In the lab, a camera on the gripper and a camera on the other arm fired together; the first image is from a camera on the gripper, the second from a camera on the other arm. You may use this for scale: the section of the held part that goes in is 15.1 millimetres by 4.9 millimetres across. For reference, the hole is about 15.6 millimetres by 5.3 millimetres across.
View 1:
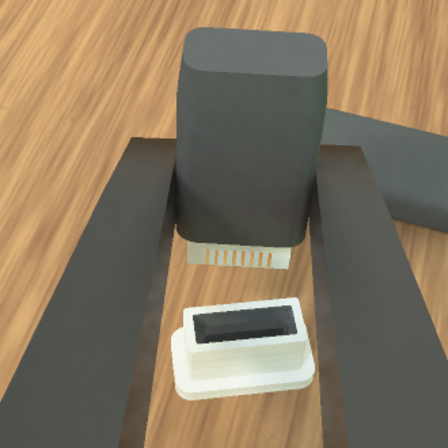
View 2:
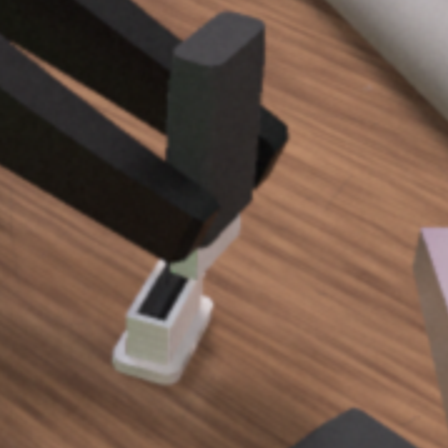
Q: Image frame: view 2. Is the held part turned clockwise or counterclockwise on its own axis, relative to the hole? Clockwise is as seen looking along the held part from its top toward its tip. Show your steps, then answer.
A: Across its tip, its midline runs from [192, 248] to [218, 258]
Matched to the hole, that would run from [191, 249] to [219, 256]
So it's rolled about 10° clockwise
Final answer: Clockwise
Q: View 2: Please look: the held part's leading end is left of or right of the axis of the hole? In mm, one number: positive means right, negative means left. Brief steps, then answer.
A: Tip at [205, 253], hole at [166, 290]
Gap along the axis ≈ 9.6 mm
Pushed straight in, it lands at [201, 297]
Its miss has a component of 36.1 px right
Scale that way ≈ 5.89 px/mm
Offset = 36.1 / 5.89 = 6.1 mm
Final answer: 6.1
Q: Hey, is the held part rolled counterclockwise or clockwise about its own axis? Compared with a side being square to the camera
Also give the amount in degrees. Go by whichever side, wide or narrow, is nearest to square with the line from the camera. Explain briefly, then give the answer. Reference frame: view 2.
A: Across its tip, its midline runs from [192, 248] to [218, 258]
Square to the camera, that would run from [190, 251] to [219, 254]
So it's rolled about 26° clockwise
Final answer: Clockwise, 26°
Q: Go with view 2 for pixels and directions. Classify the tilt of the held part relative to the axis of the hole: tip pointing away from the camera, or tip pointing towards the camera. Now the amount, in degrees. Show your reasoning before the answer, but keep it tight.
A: If it were straight, the held part would be seen about 53° from end-on
It's seen about 52° from end-on
Its top leans 53 - 52 = 1° towards the camera, so its tip points away from the camera
Final answer: Away, 1°
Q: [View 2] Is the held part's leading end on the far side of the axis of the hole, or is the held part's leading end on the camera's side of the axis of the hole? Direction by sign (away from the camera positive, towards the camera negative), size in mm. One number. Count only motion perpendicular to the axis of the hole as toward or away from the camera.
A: -1.3
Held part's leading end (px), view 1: [238, 254]
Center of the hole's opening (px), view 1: [244, 324]
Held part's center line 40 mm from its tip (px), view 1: [255, 53]
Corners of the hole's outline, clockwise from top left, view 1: [192, 314], [291, 304], [298, 334], [196, 344]
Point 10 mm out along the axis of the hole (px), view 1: [247, 286]
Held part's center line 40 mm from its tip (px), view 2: [220, 39]
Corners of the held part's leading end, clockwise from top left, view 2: [214, 225], [239, 234], [195, 282], [169, 271]
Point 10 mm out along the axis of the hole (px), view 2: [168, 243]
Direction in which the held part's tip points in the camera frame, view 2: [-0.01, 0.83, 0.56]
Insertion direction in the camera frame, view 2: [-0.01, 0.84, 0.55]
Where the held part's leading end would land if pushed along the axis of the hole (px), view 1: [235, 290]
